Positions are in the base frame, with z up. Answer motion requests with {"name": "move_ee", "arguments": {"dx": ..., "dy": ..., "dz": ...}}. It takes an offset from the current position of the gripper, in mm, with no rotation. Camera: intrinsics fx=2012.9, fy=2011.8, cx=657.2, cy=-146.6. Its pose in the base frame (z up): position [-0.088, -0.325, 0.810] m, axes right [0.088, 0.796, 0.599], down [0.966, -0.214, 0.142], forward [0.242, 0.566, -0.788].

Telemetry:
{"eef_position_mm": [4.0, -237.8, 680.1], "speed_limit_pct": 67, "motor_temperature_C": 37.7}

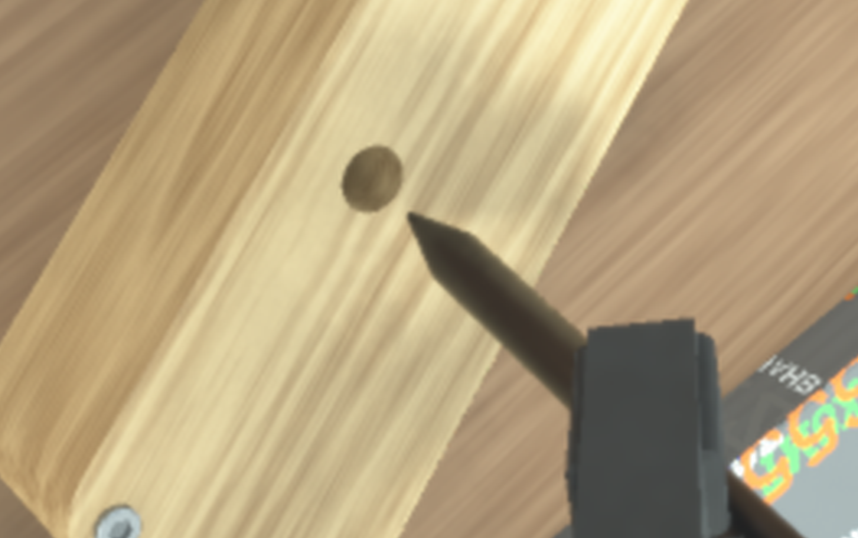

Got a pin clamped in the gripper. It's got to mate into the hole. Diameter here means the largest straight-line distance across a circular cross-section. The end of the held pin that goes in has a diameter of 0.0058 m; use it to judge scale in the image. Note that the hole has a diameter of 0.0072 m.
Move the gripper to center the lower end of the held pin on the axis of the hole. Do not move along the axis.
{"name": "move_ee", "arguments": {"dx": -2.0, "dy": -0.3, "dz": 0.0}}
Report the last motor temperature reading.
37.7 C
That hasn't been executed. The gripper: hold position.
{"name": "move_ee", "arguments": {"dx": 0.0, "dy": 0.0, "dz": 0.0}}
